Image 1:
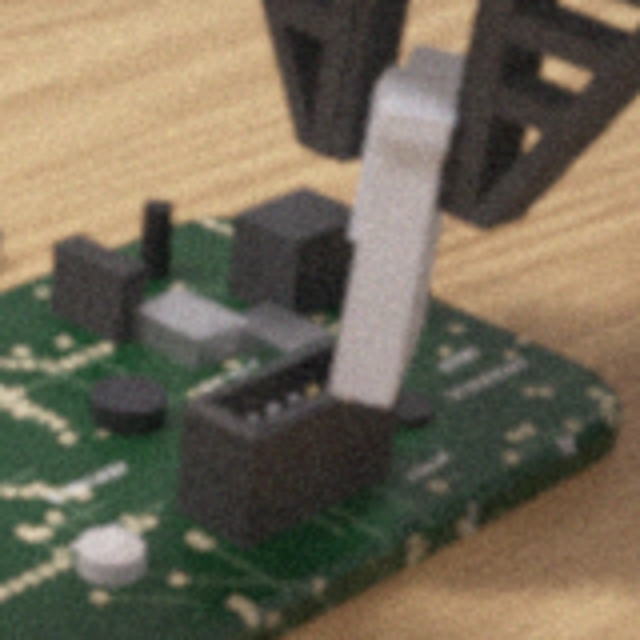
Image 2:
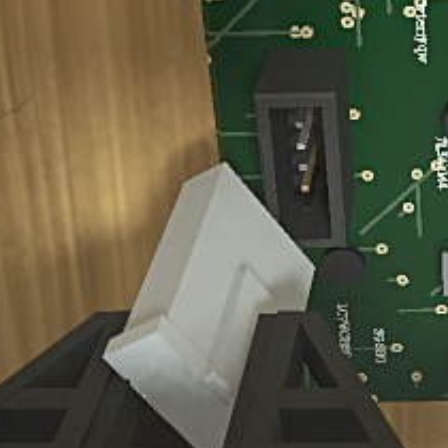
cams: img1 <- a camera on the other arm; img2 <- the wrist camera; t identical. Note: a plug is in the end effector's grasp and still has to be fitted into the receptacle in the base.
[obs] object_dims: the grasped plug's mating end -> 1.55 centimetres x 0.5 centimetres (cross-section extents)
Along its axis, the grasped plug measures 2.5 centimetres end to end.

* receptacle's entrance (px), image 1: (295, 382)
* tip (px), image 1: (375, 364)
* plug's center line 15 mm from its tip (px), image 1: (409, 196)
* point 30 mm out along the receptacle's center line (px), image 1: (328, 39)
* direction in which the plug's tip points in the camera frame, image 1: [-0.13, 0.84, 0.53]
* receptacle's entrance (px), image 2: (301, 175)
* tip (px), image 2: (251, 223)
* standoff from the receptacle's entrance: 2.4 mm
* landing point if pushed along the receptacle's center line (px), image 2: (255, 210)
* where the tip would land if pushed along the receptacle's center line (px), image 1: (372, 389)
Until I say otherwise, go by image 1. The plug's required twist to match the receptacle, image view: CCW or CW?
CW
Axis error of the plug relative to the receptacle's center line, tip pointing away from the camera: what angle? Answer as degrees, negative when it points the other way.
-2.5
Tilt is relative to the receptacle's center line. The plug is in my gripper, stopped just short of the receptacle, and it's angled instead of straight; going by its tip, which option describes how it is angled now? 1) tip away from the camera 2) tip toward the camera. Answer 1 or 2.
2
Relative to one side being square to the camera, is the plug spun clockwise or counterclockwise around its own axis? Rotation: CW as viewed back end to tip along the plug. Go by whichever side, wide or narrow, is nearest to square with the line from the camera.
clockwise
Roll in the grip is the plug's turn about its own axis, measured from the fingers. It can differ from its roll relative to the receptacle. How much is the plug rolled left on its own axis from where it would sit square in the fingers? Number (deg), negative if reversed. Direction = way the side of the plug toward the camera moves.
-29.9
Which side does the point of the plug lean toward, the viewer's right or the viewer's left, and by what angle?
The viewer's left, 4.3°
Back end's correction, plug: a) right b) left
b
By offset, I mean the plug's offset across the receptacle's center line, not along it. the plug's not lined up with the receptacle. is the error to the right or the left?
to the right
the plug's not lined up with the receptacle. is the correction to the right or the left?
to the left
